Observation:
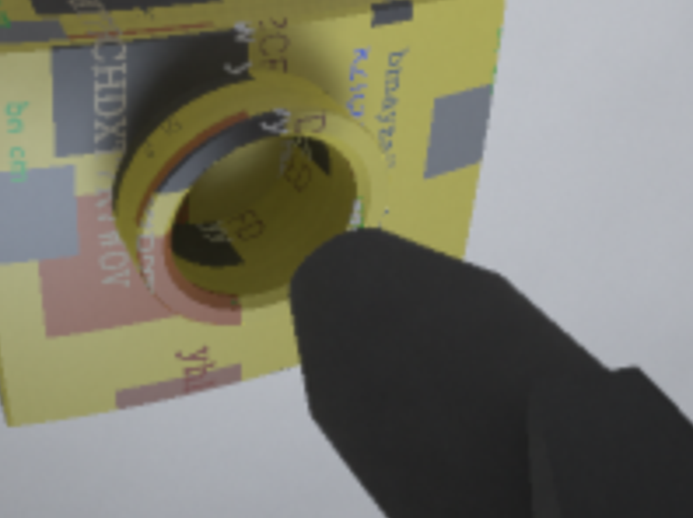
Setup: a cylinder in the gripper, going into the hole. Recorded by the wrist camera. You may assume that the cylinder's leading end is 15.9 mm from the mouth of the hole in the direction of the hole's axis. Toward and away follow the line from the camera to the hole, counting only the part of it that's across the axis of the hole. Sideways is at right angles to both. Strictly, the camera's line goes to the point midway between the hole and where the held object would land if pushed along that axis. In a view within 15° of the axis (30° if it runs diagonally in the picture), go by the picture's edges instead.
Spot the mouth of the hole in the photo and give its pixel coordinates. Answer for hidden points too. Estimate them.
[272, 226]

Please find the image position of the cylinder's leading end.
[343, 272]

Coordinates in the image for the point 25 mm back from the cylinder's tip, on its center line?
[496, 443]

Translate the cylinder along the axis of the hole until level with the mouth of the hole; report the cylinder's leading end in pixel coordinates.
[272, 193]

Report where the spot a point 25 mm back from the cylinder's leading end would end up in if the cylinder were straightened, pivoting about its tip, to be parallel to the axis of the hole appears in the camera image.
[500, 429]

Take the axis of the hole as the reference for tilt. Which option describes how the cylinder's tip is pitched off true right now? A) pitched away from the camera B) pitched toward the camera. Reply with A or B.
B

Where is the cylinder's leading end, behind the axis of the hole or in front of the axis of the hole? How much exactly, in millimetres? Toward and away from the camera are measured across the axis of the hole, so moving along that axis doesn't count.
in front, 4.3 mm

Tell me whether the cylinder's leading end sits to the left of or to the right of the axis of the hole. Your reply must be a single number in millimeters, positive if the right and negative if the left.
2.5

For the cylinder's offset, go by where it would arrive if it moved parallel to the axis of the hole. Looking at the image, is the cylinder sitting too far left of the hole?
No
